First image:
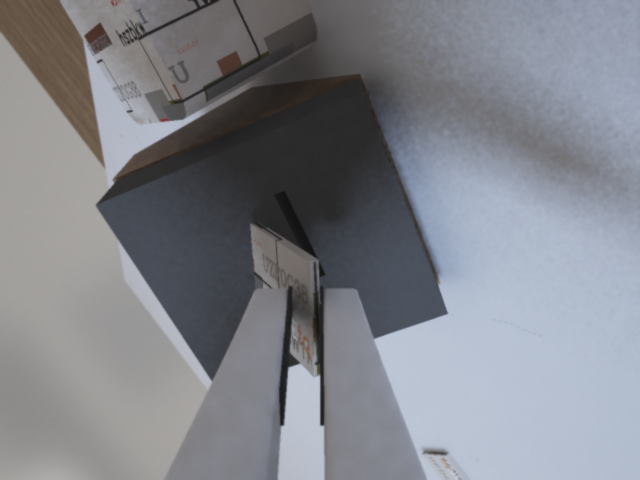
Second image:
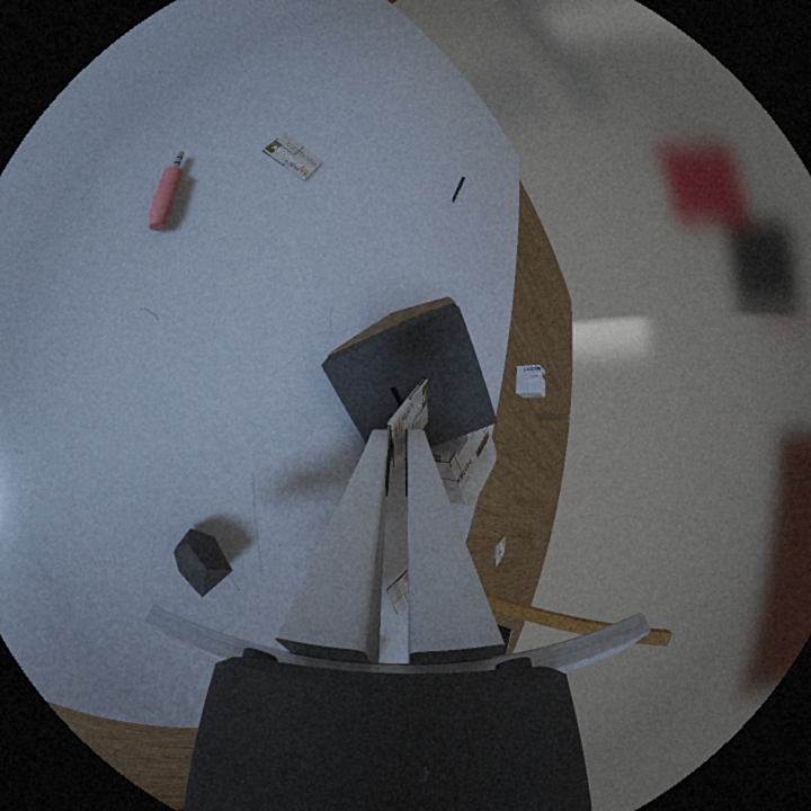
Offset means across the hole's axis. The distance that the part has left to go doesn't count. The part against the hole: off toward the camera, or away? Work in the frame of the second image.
toward the camera

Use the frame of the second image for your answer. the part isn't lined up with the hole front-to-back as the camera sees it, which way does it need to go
back, away from the camera

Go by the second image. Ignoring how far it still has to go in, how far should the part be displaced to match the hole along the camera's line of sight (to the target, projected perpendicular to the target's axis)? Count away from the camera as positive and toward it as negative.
+6.1 mm

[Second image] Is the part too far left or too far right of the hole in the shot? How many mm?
Right, 10.6 mm

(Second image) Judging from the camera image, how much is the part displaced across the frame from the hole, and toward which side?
10.6 mm toward the right

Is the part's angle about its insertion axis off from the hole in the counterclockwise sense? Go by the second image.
No.

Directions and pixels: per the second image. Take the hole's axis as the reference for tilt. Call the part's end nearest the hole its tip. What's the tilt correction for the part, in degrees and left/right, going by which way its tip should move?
27° left

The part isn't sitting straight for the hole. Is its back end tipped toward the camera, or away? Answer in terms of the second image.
Away
